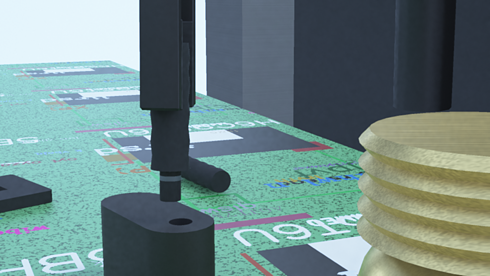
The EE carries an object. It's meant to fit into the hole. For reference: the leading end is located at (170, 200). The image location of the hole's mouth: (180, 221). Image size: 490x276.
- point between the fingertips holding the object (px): (168, 108)
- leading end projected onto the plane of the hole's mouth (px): (170, 221)

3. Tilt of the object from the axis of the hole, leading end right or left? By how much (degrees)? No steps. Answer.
1.1 degrees left

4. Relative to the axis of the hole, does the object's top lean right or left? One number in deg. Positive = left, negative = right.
-1.1
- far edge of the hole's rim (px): (180, 218)
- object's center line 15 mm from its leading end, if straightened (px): (169, 155)
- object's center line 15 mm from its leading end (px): (170, 154)

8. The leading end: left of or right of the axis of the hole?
left

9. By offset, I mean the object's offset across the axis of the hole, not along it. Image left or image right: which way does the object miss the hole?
Image left
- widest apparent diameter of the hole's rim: 24 px
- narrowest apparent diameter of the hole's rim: 7 px

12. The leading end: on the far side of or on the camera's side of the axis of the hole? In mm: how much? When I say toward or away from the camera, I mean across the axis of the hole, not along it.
1.0 mm to the far side

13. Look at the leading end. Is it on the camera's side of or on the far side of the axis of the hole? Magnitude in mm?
1.0 mm to the far side
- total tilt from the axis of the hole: 4.8 degrees
